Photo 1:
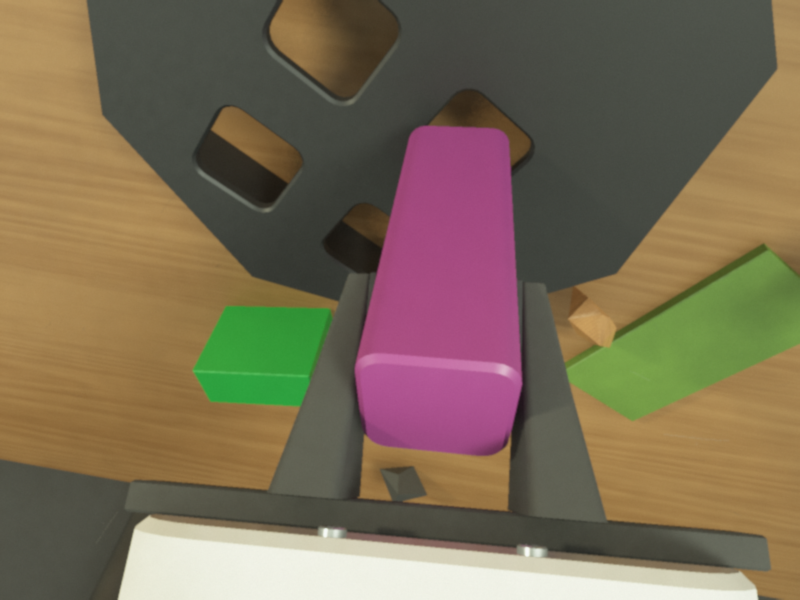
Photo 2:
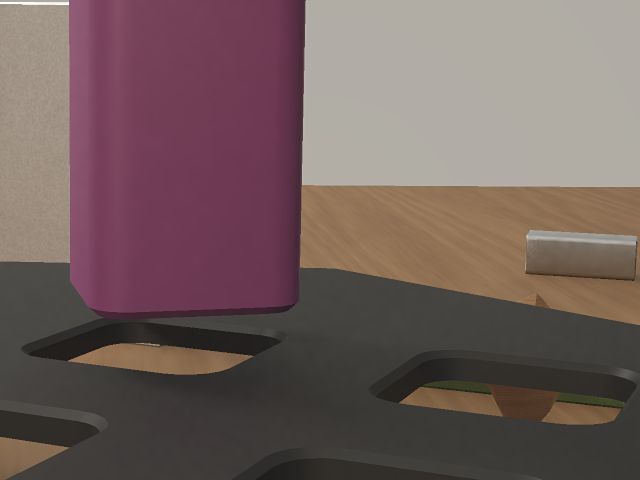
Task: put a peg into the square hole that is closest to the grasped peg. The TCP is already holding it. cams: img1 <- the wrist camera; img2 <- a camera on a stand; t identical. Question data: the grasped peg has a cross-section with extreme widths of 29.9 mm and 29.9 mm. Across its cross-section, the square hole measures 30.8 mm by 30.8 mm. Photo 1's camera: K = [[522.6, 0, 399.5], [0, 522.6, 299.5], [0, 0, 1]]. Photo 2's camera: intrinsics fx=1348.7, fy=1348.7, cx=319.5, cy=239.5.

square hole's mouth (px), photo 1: (469, 152)
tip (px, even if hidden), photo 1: (456, 170)
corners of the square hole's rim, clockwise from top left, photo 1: (467, 83), (539, 148), (471, 209), (402, 155)
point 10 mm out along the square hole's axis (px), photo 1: (468, 168)
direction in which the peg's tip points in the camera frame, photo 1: [0.12, -0.69, 0.72]
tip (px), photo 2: (181, 297)
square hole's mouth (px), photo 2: (158, 341)
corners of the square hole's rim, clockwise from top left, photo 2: (11, 352), (120, 313), (293, 332), (204, 376)
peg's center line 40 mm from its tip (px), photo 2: (183, 21)
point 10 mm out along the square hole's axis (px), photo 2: (159, 275)
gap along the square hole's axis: 7.3 mm
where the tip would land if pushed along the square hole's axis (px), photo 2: (180, 346)
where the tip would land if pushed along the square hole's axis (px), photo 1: (457, 159)
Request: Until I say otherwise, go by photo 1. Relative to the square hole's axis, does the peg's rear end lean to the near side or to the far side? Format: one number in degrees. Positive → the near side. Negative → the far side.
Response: 0
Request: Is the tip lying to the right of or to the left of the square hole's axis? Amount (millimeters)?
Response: left, 3.5 mm
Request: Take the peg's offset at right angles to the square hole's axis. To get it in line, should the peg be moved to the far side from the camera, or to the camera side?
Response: To the camera side, 2.7 mm.
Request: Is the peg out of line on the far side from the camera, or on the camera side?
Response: On the far side from the camera, 2.7 mm.
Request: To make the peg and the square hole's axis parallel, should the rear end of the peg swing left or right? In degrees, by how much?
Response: 0°
